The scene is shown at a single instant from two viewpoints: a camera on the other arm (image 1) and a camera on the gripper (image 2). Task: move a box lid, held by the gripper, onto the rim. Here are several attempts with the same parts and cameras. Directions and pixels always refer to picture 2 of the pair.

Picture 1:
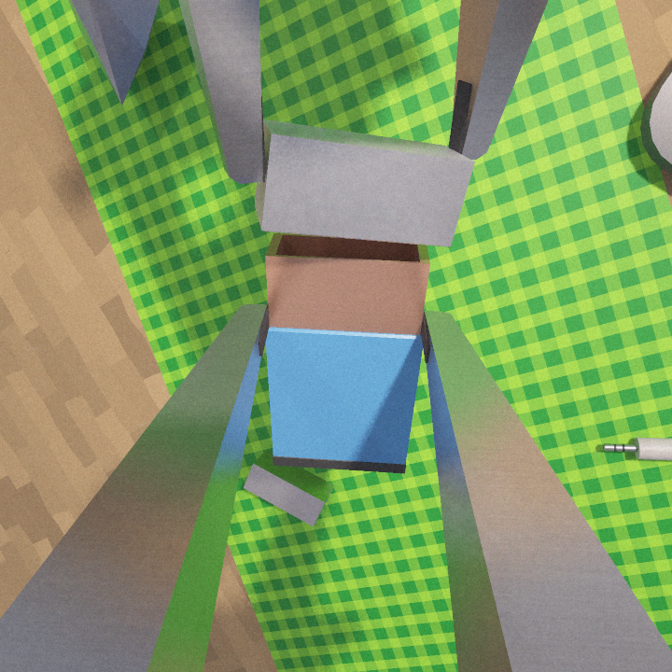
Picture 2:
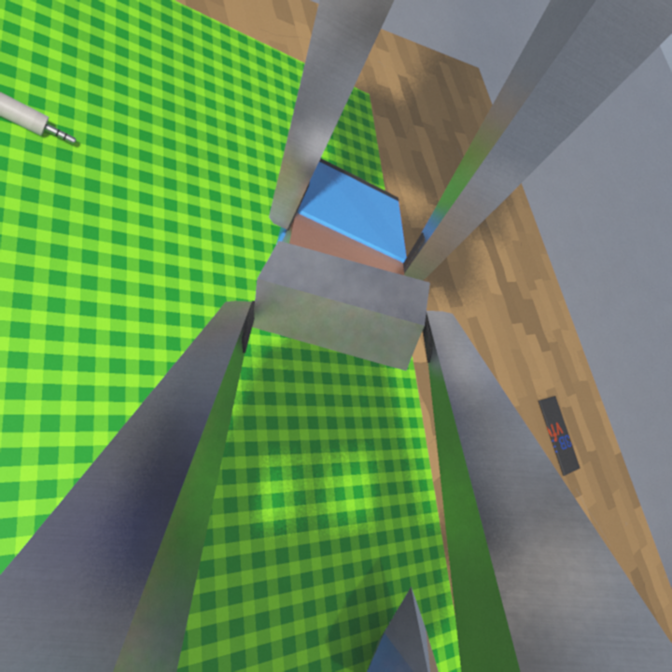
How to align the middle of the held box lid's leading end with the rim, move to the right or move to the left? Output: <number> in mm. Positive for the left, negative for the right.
+2.3

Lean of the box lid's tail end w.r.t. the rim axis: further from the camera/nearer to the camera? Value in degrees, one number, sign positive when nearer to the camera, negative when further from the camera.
-3

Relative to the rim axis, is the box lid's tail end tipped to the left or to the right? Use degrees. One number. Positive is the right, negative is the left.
-10

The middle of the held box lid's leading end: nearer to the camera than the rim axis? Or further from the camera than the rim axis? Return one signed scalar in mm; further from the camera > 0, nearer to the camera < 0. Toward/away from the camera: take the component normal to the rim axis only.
-6.5

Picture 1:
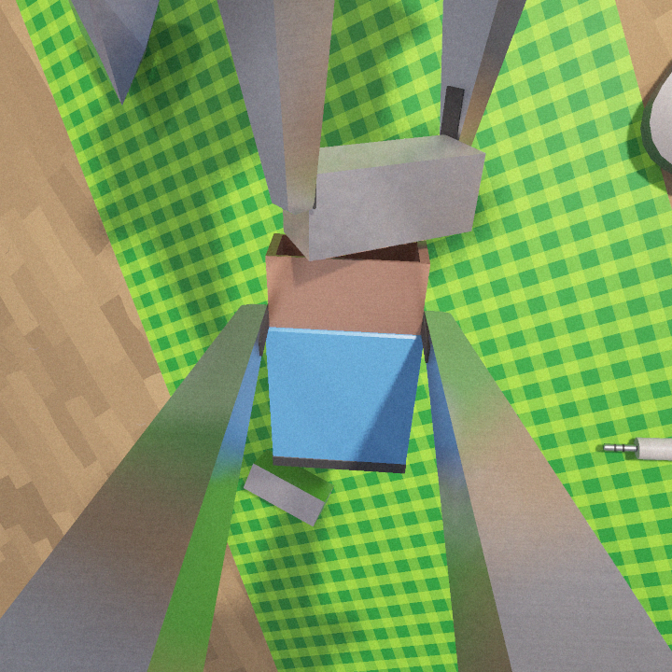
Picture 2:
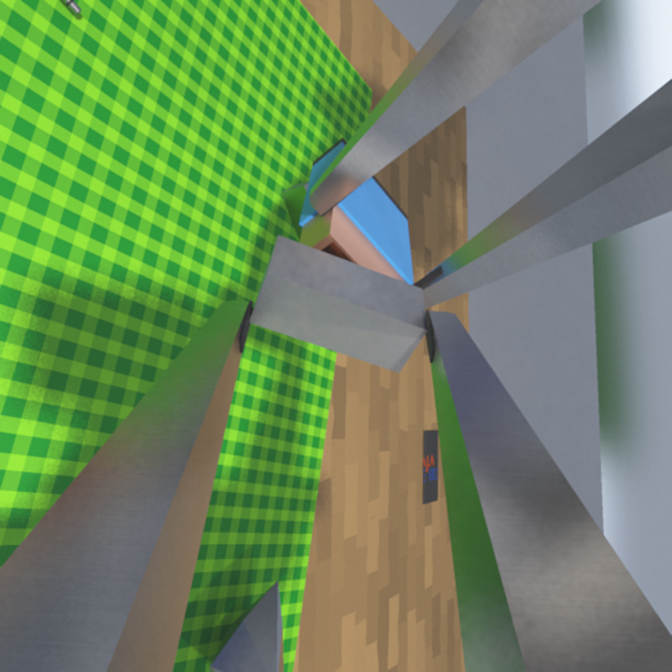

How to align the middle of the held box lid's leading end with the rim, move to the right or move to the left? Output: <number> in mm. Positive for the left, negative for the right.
-4.6

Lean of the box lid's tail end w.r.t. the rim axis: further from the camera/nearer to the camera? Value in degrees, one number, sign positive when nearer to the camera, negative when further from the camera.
0

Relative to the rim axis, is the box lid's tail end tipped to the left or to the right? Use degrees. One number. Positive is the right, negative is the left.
0

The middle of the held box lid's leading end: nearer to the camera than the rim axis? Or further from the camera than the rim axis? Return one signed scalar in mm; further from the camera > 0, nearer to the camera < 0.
-5.5

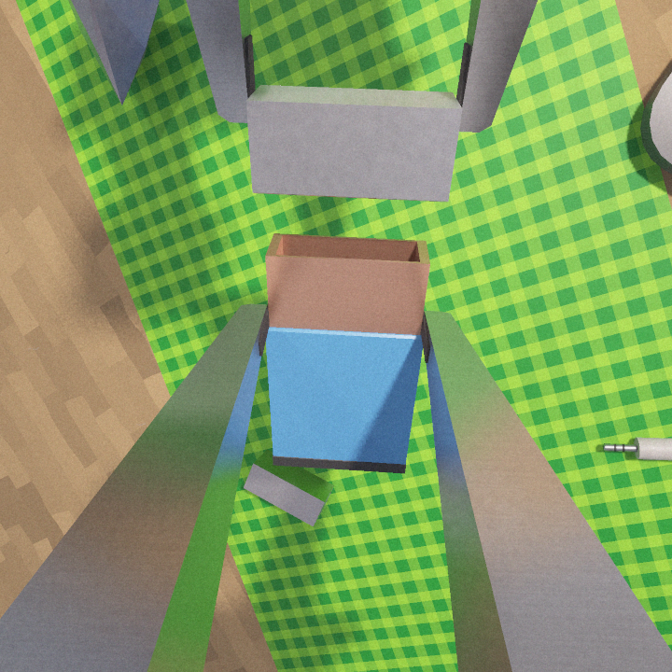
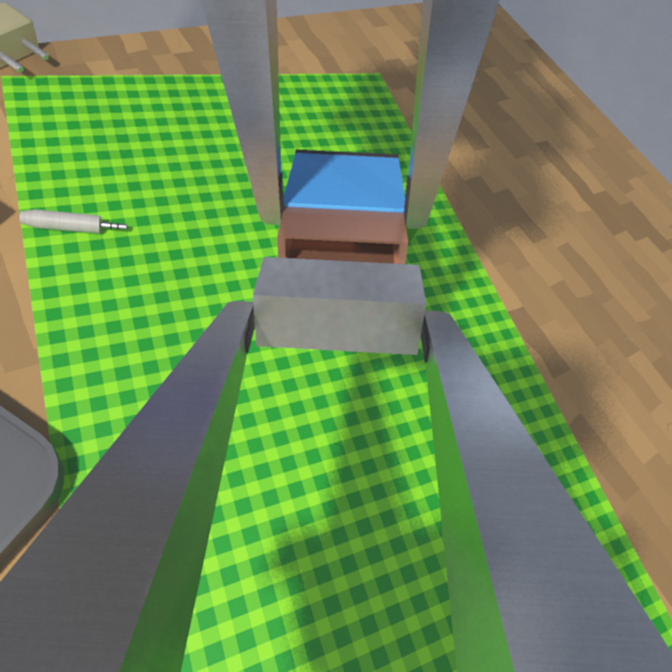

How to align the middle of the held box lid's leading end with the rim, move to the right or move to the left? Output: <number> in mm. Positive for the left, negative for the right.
0.0

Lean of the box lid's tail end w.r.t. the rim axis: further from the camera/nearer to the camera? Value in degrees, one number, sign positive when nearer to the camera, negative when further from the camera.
0

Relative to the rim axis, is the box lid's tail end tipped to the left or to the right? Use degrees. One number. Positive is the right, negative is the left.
0

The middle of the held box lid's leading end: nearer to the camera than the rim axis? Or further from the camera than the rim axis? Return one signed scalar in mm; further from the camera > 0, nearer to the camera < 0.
0.0
